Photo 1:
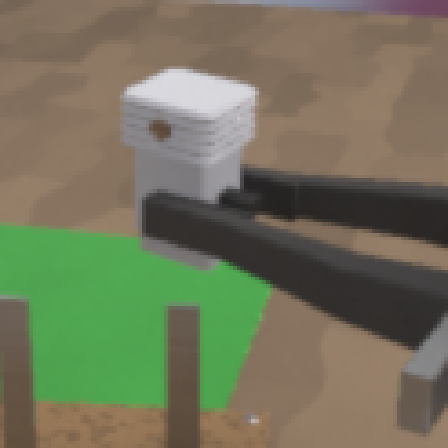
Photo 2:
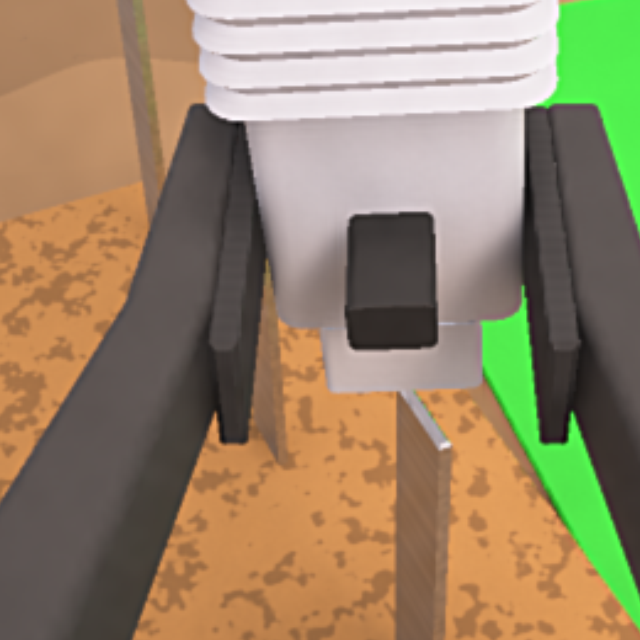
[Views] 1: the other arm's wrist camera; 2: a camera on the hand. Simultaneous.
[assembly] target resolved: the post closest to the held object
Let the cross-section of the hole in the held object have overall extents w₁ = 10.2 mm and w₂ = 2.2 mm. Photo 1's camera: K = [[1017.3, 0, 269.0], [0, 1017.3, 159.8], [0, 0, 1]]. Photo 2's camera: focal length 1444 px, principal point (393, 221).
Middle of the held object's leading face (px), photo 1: (186, 250)
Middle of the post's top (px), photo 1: (183, 304)
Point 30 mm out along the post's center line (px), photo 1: (182, 201)
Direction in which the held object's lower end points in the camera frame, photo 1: [-0.05, 0.91, 0.41]
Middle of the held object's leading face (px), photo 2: (404, 300)
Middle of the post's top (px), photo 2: (423, 412)
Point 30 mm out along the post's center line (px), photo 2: (428, 172)
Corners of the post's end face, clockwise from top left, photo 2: (395, 383), (408, 378), (452, 442), (439, 447)
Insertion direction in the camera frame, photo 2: [0.00, 0.77, 0.64]
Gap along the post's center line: 17.5 mm
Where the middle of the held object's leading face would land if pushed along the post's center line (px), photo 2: (403, 431)
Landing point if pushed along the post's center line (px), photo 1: (186, 310)
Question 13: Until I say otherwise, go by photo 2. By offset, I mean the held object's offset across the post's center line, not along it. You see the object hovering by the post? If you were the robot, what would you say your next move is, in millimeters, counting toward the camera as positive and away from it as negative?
-2.6 mm
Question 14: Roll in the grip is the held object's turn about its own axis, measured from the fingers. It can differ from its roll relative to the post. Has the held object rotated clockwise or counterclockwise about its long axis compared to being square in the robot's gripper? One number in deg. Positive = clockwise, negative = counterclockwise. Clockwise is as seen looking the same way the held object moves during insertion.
0
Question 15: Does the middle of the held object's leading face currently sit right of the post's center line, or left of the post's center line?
Left
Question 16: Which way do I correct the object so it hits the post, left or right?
right
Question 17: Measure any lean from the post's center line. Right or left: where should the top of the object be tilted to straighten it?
right
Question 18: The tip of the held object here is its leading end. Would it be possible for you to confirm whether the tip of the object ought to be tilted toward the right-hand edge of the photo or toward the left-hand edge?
It ought to be tilted toward the left-hand edge.
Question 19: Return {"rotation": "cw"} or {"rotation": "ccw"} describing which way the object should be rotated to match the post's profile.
{"rotation": "ccw"}
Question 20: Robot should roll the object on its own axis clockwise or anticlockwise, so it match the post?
anticlockwise
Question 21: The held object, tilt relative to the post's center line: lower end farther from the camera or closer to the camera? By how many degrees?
Farther, 3°
